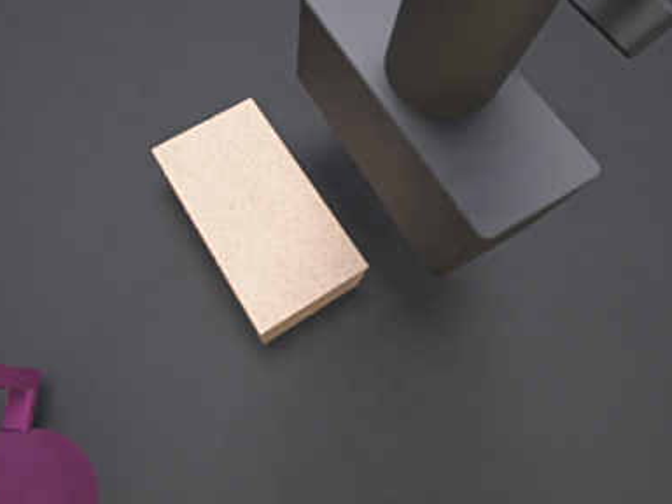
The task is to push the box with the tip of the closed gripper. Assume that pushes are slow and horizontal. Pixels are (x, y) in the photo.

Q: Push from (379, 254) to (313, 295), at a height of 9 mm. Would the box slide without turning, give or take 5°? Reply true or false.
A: false
